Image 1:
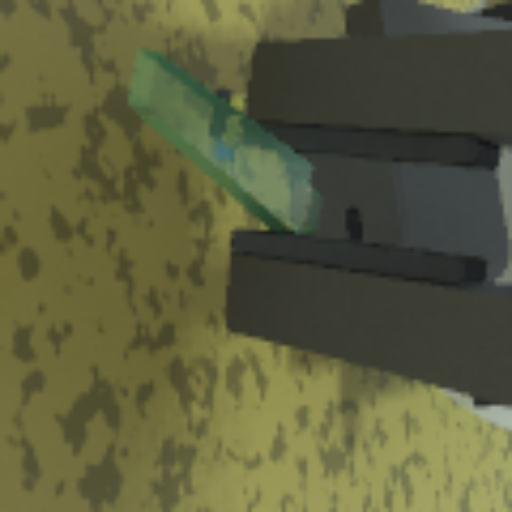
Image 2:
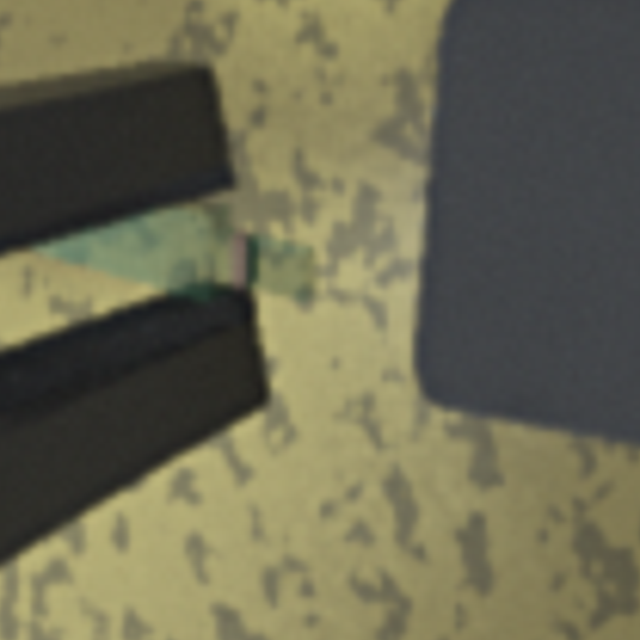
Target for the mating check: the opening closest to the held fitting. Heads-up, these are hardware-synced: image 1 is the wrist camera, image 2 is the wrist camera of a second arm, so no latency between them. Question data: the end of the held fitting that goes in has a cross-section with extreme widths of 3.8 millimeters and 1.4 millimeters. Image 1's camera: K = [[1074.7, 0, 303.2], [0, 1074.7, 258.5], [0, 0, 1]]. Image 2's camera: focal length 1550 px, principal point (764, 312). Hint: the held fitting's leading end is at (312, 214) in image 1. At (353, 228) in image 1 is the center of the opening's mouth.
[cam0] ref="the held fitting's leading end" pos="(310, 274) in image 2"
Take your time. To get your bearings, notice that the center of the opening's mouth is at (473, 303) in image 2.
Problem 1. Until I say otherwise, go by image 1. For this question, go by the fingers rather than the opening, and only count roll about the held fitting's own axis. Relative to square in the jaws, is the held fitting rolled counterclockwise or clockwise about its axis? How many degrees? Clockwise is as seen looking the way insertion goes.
Unclear from this view: somewhere between 8.0° clockwise and 22.0° counterclockwise. I'd look again from closer, or from another side.
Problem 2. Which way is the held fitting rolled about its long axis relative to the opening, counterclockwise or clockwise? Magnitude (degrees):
Hard to tell from this view: somewhere between 38.0° clockwise and 8.0° clockwise. A closer look or another angle would help.
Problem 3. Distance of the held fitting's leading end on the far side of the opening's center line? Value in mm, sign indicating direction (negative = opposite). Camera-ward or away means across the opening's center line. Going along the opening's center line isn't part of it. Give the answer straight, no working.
-2
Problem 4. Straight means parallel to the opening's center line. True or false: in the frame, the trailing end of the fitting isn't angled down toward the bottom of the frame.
True
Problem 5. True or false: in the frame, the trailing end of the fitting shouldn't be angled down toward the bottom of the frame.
False
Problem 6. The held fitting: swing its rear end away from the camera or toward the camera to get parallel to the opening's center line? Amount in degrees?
14.5° away
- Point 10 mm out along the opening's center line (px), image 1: (304, 225)
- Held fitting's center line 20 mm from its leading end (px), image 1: (246, 161)
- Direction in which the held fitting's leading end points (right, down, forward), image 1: [0.25, 0.15, 0.96]
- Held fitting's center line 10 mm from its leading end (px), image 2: (176, 244)
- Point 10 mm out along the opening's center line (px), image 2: (356, 287)
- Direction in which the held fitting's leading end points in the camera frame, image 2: [0.95, 0.21, -0.23]
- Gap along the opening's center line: 12 mm
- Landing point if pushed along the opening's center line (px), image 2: (451, 294)
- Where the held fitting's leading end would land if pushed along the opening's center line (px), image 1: (371, 218)
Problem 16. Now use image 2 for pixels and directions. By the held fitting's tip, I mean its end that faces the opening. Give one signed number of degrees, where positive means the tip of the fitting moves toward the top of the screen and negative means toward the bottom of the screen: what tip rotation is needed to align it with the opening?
4.4
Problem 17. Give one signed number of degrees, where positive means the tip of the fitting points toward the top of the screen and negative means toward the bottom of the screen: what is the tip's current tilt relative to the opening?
-4.4
